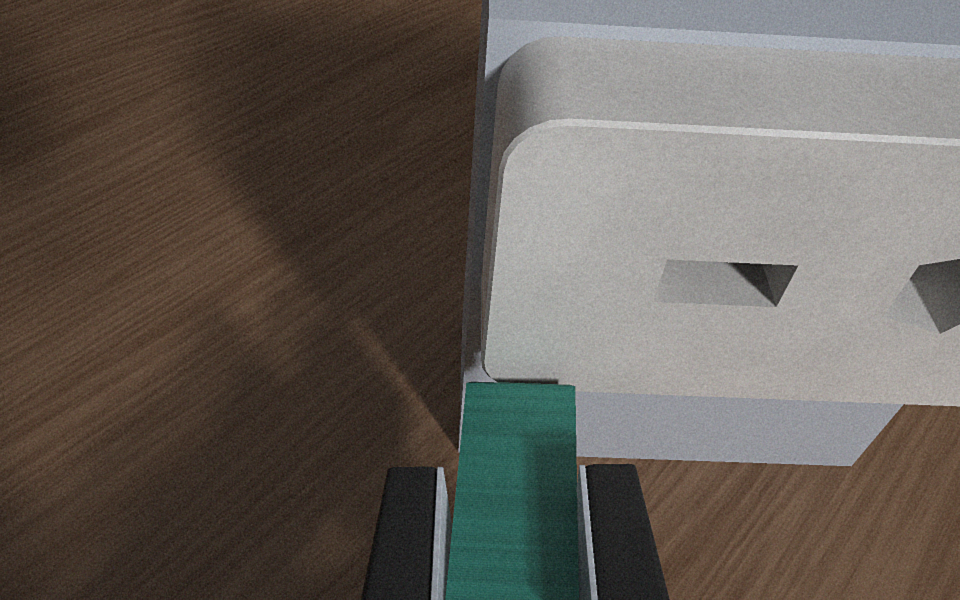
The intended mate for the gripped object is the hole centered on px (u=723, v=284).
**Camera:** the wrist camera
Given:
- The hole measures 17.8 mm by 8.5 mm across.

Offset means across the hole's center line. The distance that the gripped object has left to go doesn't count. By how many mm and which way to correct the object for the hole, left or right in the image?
31.5 mm right
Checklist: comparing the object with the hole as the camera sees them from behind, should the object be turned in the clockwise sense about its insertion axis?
Yes
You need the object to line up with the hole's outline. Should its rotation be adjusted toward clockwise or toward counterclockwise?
It should be adjusted toward clockwise.
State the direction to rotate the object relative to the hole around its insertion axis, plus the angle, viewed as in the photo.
clockwise, 6°
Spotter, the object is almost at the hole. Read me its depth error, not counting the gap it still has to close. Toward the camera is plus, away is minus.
-18.0 mm
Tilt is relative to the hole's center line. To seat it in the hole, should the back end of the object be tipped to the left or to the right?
right
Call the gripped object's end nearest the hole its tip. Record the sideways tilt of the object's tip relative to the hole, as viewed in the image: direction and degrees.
Right, 3°
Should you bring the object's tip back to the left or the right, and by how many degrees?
The left, 3°
